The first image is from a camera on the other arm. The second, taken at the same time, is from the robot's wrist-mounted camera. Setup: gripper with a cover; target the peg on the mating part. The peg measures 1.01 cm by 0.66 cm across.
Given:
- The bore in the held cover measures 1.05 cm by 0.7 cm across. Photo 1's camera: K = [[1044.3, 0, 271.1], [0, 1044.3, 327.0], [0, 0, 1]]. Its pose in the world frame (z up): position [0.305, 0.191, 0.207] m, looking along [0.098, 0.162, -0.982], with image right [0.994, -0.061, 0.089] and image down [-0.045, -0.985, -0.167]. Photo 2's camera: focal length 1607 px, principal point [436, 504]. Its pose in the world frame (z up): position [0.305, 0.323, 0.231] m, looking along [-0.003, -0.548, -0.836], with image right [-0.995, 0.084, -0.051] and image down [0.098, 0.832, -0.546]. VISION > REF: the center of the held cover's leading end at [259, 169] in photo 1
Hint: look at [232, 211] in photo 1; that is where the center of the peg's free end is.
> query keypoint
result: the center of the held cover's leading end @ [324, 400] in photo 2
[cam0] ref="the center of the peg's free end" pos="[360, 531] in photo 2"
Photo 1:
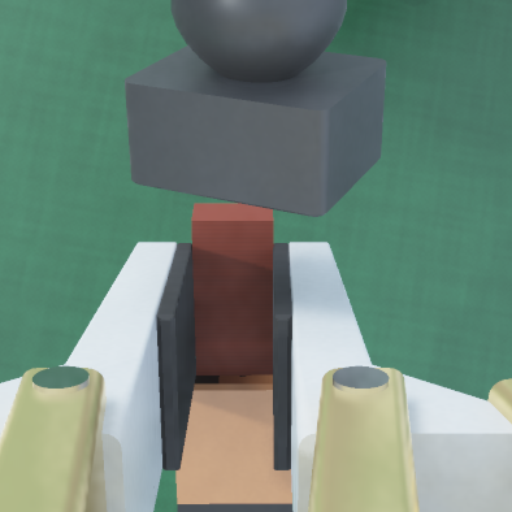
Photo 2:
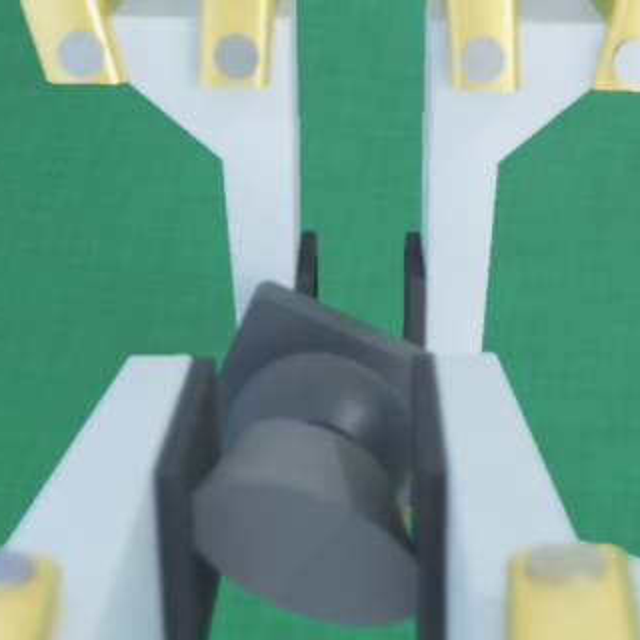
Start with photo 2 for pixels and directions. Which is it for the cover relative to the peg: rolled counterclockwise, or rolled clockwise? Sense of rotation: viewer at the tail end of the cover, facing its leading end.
Clockwise
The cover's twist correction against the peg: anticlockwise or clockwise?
The twist correction is anticlockwise.
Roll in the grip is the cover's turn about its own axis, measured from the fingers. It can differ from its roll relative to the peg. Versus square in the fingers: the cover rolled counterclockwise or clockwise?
Clockwise
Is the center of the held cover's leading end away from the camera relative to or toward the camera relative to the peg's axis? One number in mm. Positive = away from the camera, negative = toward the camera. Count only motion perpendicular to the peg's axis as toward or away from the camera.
-19
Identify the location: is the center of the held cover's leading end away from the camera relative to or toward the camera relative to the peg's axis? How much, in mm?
Toward, 19 mm
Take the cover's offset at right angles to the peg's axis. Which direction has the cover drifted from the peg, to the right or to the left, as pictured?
It has drifted to the left.
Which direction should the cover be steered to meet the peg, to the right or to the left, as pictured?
It should be steered to the right.
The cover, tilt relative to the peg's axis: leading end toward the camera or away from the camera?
Away
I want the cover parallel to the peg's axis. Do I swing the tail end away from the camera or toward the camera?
Away
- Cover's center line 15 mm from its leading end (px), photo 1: [258, 25]
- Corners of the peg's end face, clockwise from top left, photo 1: [194, 203], [272, 203], [273, 220], [191, 221]
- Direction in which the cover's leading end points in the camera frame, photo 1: [0.00, 0.86, 0.51]
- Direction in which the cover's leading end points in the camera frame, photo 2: [-0.04, -0.29, 0.96]
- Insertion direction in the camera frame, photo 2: [-0.04, -0.37, 0.93]
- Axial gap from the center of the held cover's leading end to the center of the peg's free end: 11 mm
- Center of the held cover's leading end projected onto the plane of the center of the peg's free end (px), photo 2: [327, 368]
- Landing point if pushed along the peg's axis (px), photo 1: [259, 268]
